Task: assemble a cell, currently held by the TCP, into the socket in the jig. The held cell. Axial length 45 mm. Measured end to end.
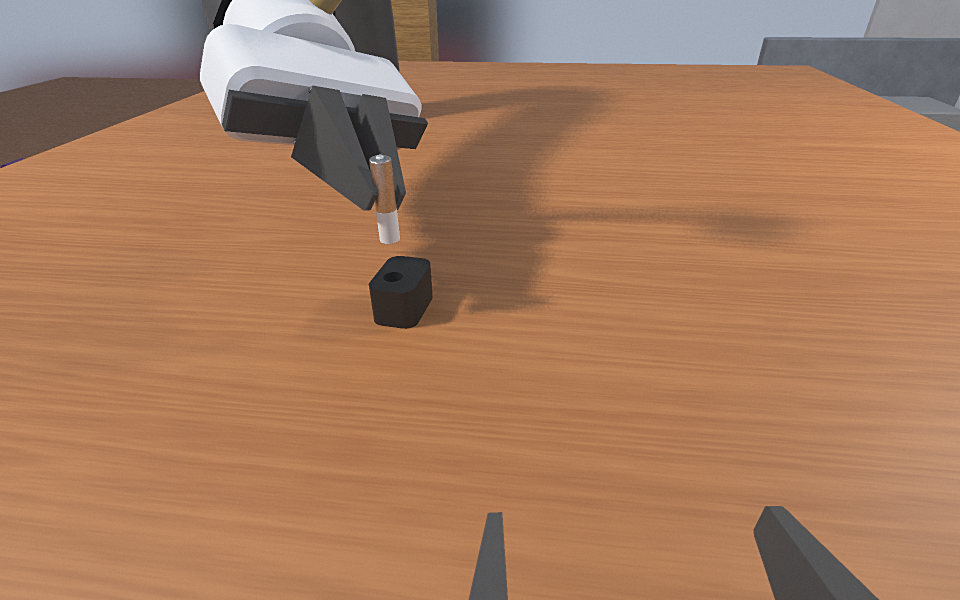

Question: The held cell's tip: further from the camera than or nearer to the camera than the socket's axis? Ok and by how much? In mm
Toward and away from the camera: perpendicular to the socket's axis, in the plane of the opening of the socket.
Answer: 6.0 mm nearer
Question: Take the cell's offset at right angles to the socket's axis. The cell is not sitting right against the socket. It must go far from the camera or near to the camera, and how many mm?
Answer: Far from the camera, by 6.0 mm.
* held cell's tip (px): [390, 239]
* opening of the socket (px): [393, 276]
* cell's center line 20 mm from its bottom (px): [385, 204]
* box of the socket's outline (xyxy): [383, 272, 402, 281]
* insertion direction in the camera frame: [0.01, 0.84, 0.55]
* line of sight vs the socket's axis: 60°
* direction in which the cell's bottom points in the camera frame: [0.01, 0.81, 0.58]
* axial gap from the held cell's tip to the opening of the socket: 26.0 mm
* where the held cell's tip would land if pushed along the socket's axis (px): [394, 282]
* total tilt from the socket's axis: 3°
